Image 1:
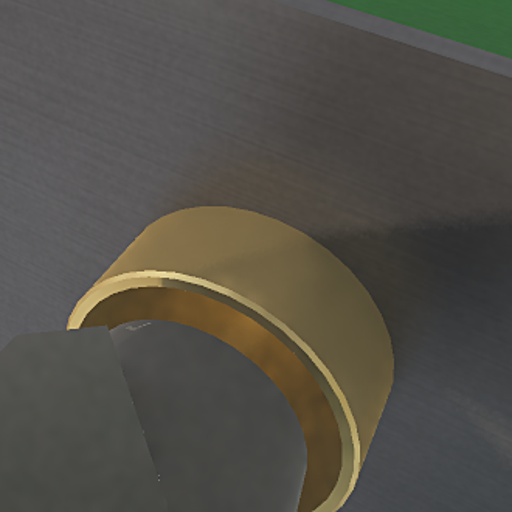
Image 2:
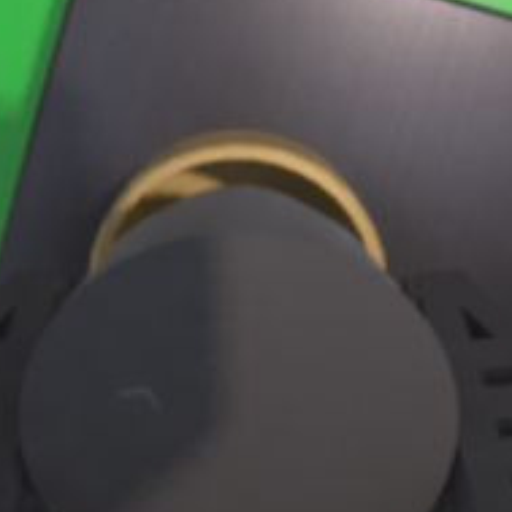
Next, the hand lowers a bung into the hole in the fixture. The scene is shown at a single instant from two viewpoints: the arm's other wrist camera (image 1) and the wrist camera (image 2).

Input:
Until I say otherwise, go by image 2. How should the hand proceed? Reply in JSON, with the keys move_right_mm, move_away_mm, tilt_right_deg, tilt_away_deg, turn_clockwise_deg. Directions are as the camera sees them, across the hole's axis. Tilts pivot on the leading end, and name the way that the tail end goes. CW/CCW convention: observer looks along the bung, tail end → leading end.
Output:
{"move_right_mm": 0.0, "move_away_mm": 0.1, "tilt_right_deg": 0, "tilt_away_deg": 0, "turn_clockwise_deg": 0}
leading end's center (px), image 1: (190, 419)
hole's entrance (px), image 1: (197, 409)
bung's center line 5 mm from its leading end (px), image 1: (168, 454)
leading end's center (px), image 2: (237, 292)
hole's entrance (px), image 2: (237, 289)
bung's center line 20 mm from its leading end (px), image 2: (238, 361)
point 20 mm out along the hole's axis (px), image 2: (237, 355)
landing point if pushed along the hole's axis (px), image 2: (237, 288)
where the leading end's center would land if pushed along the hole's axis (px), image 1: (196, 409)
